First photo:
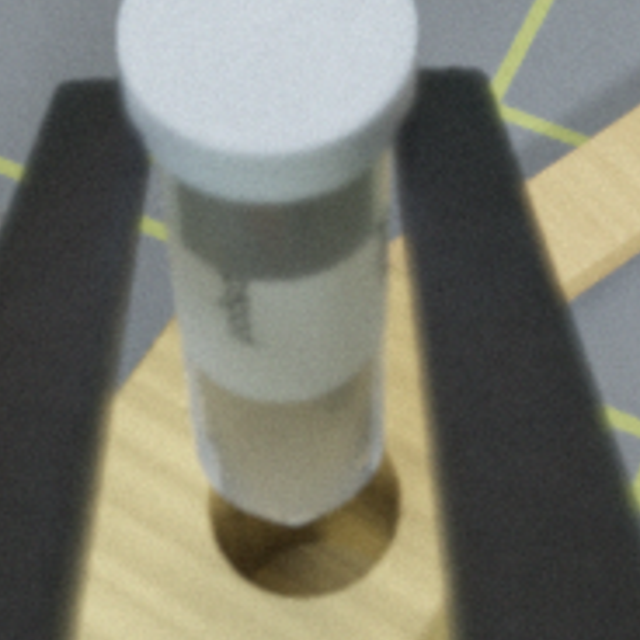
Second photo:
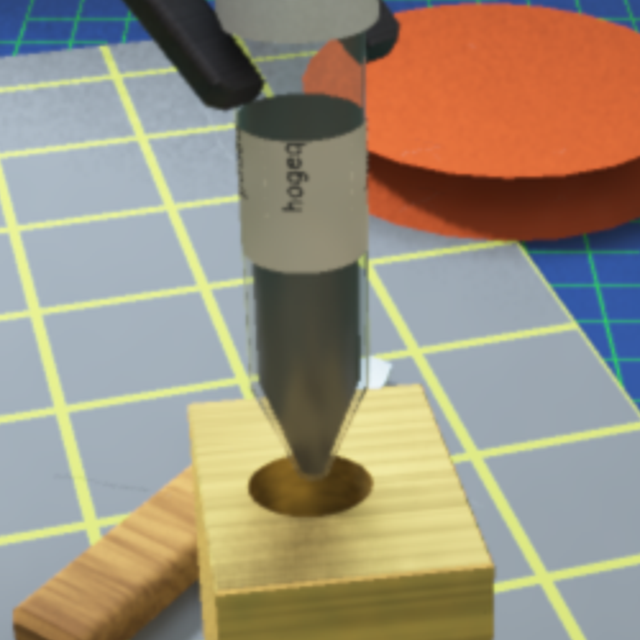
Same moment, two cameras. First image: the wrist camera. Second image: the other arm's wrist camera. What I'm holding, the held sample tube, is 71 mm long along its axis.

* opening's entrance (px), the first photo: (304, 502)
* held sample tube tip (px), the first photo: (293, 502)
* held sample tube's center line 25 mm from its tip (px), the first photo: (286, 367)
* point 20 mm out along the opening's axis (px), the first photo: (292, 404)
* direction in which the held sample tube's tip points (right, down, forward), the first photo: [0.01, 0.68, 0.73]
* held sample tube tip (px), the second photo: (312, 472)
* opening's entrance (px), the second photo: (310, 484)
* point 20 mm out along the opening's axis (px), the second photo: (306, 355)
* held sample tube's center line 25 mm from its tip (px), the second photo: (307, 314)
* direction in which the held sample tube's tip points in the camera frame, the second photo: [0.01, 0.86, 0.50]
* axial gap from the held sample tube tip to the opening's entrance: 1.2 mm
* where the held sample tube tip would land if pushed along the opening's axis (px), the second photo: (313, 480)
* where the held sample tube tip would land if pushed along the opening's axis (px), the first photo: (294, 508)
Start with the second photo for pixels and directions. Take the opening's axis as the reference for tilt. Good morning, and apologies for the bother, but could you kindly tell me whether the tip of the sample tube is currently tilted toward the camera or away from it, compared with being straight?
Away
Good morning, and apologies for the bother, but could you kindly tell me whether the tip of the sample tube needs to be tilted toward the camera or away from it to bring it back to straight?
Toward
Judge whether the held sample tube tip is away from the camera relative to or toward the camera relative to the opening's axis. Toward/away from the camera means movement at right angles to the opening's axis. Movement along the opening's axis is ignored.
away
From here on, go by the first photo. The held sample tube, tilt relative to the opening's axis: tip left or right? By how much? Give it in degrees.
left, 2°
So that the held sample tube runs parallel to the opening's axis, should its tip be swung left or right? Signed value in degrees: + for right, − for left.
2
